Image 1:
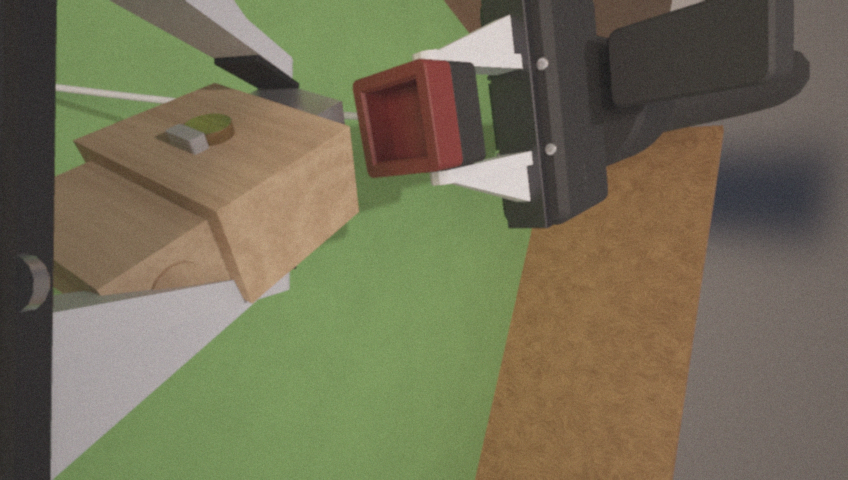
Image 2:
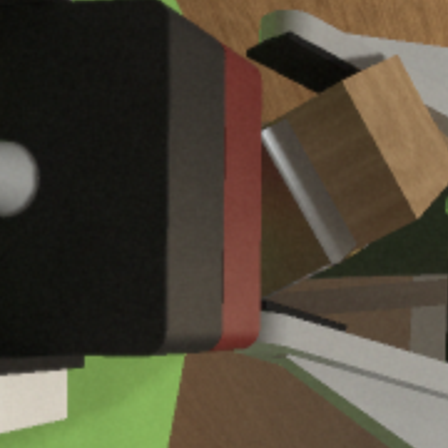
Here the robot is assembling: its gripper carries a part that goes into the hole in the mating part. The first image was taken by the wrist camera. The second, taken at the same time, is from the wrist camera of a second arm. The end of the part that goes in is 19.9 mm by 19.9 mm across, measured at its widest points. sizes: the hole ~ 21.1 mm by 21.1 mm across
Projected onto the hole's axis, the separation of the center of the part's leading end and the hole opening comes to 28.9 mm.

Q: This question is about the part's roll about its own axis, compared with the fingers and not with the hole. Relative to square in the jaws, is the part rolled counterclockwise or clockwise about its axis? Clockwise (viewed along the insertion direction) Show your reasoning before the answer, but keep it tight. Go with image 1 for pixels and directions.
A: Across its tip, its midline runs from (309, 91) to (321, 162)
Square in the fingers, that would run from (298, 91) to (332, 163)
So it's rolled about 24° clockwise
Answer: Clockwise
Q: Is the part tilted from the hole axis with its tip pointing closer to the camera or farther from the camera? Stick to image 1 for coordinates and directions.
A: Farther
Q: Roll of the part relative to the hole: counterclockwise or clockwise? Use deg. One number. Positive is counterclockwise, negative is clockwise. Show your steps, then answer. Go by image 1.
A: Across its tip, its midline runs from (309, 91) to (321, 162)
Matched to the hole, that would run from (297, 91) to (333, 163)
So it's rolled about 26° clockwise
Answer: -26
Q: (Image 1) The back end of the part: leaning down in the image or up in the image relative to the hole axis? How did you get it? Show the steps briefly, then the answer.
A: Tip at (316, 129)
50 mm back along its center line: (115, 249)
If it were straight, that would be at (59, 151)
The difference has a component of 104.1 px down in the image
At about 6.2 px/mm, that's 104.1 / 6.2 = 16.8 mm
Its back end leans asin(16.8 / 50) = 20° that way, so its tip points up in the image
Answer: Down
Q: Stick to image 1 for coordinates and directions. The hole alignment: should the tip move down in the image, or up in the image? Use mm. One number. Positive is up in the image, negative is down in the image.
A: -0.4
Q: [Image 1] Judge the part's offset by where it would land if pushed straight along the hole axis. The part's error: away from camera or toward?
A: Toward the camera.
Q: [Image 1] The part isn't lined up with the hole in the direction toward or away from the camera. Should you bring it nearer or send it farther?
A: Farther
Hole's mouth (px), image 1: (392, 123)
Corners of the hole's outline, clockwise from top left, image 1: (362, 94), (413, 78), (425, 155), (374, 163)
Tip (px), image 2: (238, 231)
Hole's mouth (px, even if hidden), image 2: (128, 207)
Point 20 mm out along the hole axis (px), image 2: (199, 223)
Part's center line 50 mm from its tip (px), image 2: (344, 156)
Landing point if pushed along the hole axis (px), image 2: (145, 209)
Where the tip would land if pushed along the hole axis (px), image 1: (397, 121)
